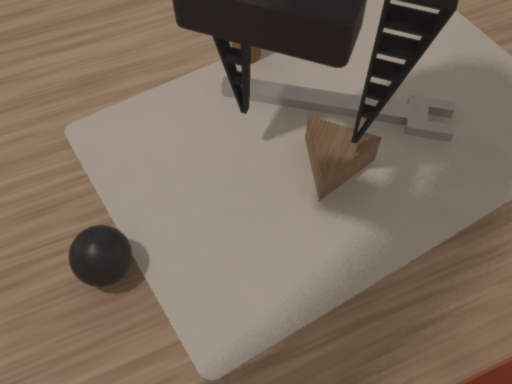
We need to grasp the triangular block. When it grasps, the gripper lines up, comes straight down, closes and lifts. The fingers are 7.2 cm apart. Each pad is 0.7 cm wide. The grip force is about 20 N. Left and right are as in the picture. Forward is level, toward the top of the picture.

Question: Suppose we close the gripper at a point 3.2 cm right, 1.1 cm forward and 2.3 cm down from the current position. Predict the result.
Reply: It's held firmly, and lifts cleanly.
